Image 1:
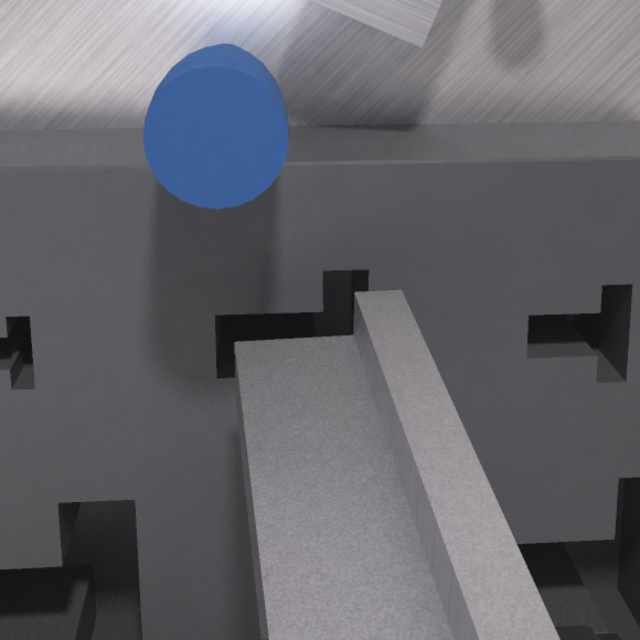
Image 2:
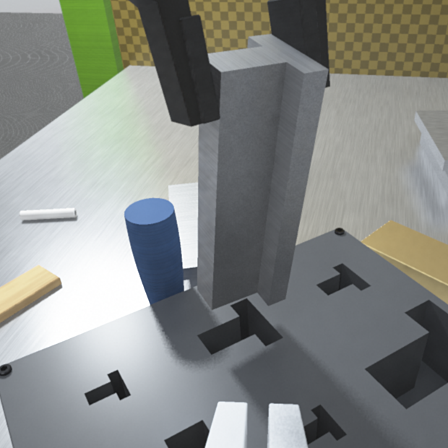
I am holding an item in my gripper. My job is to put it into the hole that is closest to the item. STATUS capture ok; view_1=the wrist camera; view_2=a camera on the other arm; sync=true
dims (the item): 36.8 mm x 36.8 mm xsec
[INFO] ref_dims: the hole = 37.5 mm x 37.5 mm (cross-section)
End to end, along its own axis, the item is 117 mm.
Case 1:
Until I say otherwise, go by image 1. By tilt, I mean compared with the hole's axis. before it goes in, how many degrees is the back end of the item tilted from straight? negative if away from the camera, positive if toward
-8°
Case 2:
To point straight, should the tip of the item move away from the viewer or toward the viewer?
away
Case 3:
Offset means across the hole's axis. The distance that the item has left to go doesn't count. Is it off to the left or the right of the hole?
right
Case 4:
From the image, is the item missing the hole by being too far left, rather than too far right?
No
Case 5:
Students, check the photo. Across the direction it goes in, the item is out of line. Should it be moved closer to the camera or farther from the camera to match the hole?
Farther
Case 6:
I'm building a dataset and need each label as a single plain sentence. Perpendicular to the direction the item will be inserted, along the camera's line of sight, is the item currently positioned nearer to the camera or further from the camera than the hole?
It is positioned nearer to the camera.
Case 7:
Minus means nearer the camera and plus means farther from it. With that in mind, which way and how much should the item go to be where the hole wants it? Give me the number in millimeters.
+3 mm
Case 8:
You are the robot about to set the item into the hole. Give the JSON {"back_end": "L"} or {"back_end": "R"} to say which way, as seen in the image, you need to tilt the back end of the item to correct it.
{"back_end": "L"}
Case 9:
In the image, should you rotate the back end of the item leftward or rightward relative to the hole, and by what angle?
Leftward, 3°
